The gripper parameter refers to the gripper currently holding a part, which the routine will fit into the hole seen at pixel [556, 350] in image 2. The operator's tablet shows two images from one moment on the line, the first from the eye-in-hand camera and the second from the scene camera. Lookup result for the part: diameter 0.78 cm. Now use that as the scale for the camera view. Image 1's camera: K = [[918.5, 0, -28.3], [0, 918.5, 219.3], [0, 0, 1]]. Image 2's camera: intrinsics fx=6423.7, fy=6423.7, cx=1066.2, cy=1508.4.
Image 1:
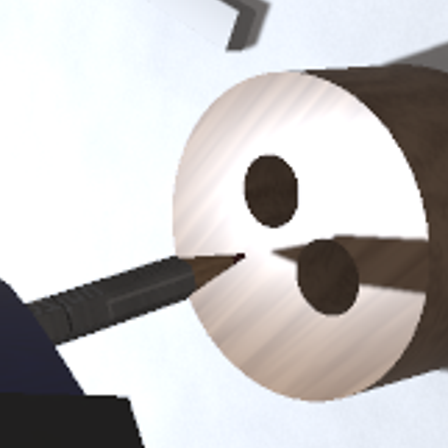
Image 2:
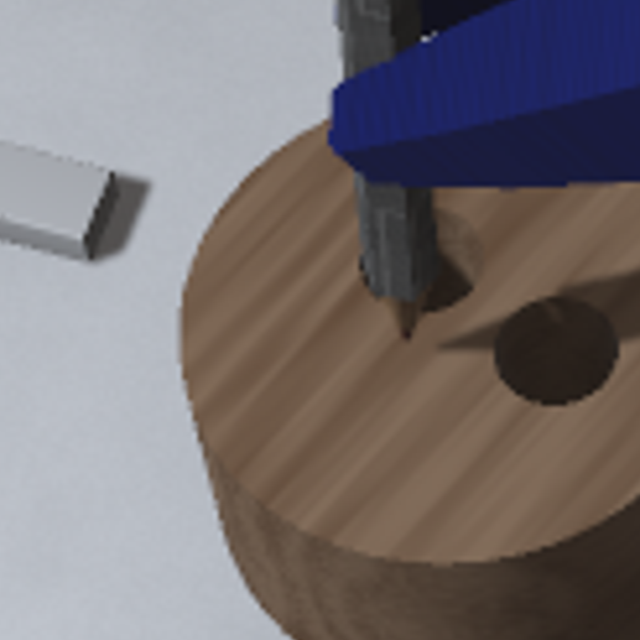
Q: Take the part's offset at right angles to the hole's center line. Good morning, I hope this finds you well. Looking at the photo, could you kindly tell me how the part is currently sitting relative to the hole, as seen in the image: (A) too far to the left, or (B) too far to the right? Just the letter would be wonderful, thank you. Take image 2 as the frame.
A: A
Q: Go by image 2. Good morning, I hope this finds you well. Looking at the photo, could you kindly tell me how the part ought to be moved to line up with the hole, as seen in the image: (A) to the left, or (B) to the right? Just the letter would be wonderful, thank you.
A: B
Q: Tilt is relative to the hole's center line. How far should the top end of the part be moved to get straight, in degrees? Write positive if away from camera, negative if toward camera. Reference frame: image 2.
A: +5.6°
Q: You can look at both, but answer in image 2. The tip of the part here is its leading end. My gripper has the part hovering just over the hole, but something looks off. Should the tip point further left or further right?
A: Further right.
